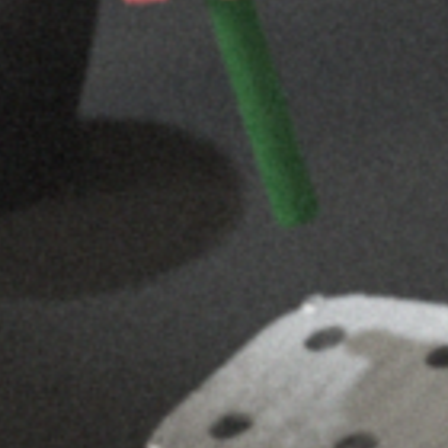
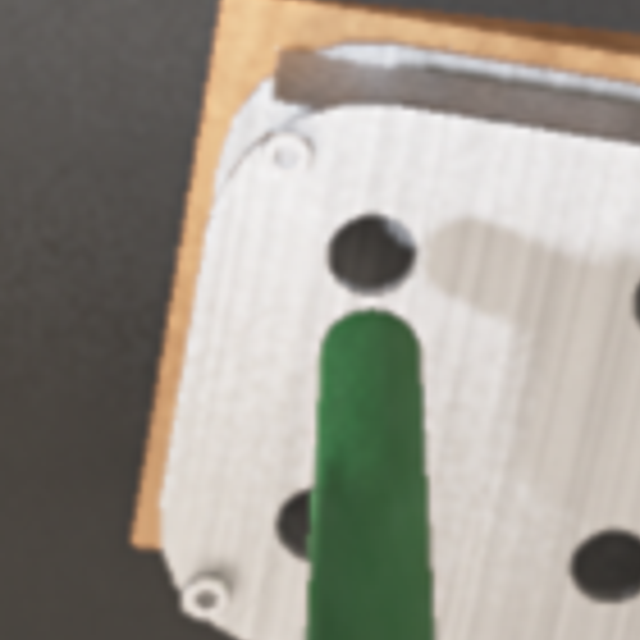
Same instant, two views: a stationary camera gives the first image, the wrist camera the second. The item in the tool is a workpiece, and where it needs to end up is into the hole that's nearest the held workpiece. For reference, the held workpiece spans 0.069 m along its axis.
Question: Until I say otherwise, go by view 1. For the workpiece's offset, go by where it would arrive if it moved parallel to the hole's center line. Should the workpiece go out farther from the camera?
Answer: No
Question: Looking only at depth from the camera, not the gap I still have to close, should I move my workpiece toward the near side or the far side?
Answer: Toward the near side.
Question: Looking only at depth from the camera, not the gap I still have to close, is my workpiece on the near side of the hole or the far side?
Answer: It's on the far side.
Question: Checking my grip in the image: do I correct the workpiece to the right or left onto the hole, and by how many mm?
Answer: Left, 2.0 mm
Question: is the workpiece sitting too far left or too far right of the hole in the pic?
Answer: too far right
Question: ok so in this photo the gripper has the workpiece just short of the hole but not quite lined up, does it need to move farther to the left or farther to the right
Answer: farther to the left
